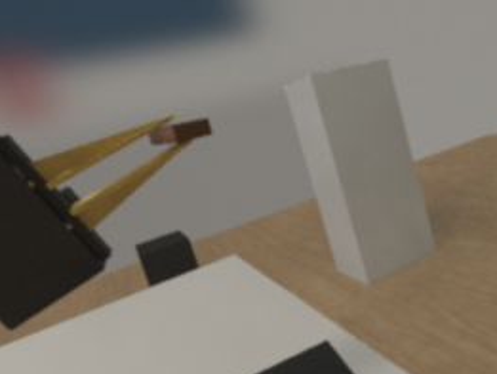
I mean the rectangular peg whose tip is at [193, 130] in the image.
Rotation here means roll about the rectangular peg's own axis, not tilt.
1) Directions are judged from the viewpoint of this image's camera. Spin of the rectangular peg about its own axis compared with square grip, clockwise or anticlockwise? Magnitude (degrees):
19° clockwise
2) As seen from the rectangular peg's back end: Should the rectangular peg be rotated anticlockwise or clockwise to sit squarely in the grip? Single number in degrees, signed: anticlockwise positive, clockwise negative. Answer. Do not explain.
-19
